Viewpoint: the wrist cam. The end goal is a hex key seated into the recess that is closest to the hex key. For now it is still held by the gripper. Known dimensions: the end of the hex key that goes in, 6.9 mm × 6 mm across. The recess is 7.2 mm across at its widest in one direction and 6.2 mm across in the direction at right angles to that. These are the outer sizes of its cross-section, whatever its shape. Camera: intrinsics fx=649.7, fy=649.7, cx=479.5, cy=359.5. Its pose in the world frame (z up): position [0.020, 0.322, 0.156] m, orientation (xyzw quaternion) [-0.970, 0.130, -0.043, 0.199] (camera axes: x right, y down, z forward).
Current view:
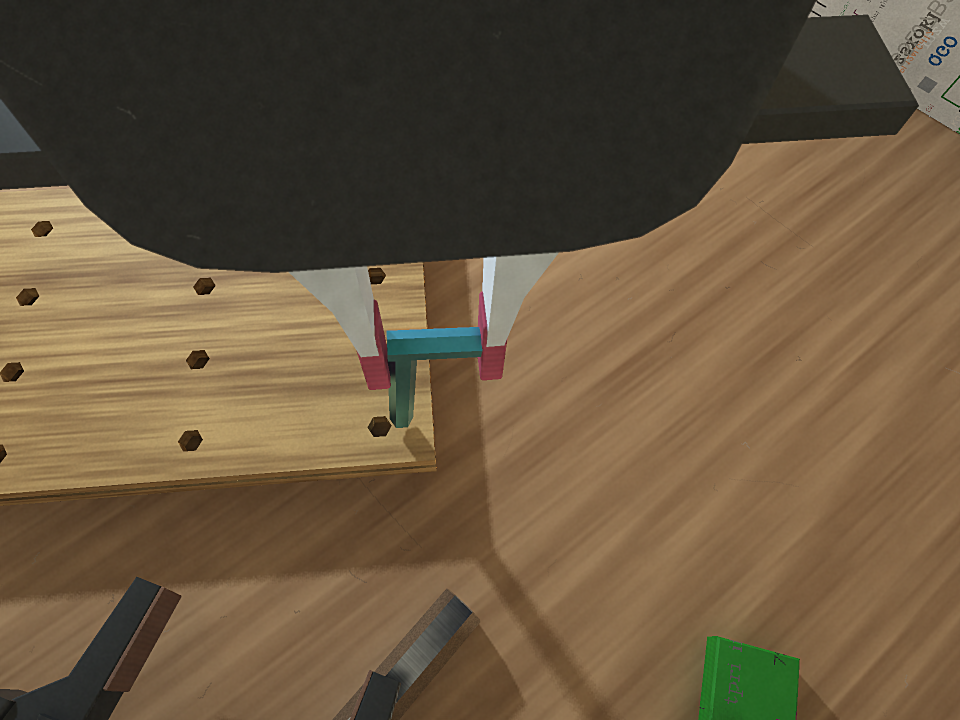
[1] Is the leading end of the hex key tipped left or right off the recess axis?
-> left
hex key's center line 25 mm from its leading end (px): (401, 387)
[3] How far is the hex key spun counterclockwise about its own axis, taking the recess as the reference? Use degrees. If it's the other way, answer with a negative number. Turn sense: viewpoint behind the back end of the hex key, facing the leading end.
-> 1
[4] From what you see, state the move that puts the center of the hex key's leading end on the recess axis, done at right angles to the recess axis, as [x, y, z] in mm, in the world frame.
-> [-6.8, 0.1, 0.0]
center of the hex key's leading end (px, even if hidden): (401, 418)
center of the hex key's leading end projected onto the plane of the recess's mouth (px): (402, 421)
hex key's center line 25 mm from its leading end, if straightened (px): (393, 387)
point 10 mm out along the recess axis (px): (375, 415)
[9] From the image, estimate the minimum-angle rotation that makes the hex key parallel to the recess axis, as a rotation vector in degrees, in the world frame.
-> [-1, -5, 0]
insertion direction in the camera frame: [-0.03, 0.40, 0.92]
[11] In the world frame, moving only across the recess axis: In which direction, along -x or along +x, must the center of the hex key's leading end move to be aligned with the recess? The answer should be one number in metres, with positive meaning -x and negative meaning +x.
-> 0.0068
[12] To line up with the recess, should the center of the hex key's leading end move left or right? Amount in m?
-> 0.0067 m left
